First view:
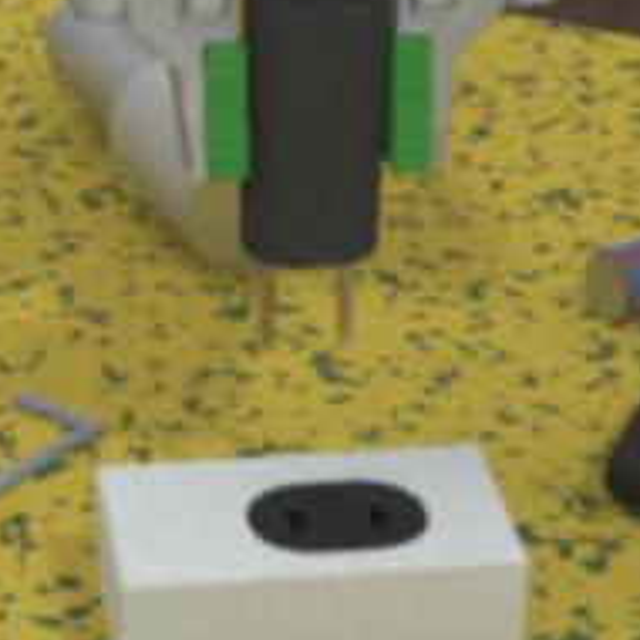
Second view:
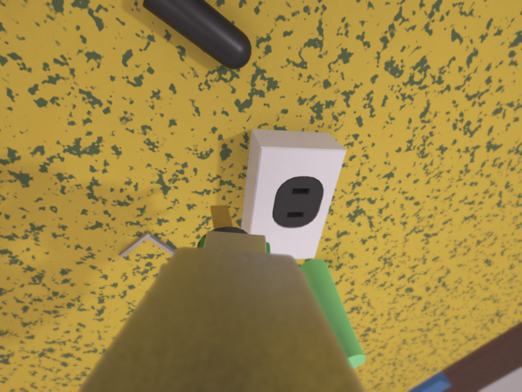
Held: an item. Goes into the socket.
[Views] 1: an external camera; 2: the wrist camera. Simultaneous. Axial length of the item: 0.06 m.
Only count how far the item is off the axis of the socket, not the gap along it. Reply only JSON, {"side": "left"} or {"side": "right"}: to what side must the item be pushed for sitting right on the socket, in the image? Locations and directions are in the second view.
{"side": "right"}
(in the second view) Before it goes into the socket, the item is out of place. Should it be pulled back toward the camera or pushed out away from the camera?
Pushed out
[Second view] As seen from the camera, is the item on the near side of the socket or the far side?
near
